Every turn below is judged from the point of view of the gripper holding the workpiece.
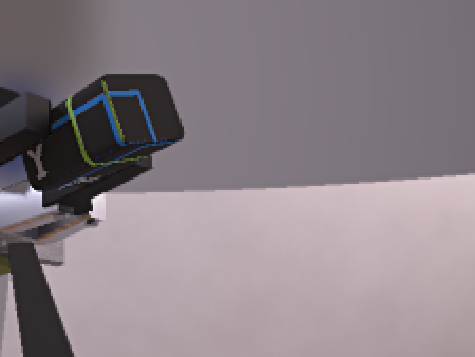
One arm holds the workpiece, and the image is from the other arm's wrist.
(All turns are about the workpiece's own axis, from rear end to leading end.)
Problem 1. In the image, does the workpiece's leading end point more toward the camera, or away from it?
Toward
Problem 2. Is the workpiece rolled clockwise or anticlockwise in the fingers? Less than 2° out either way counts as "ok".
Clockwise
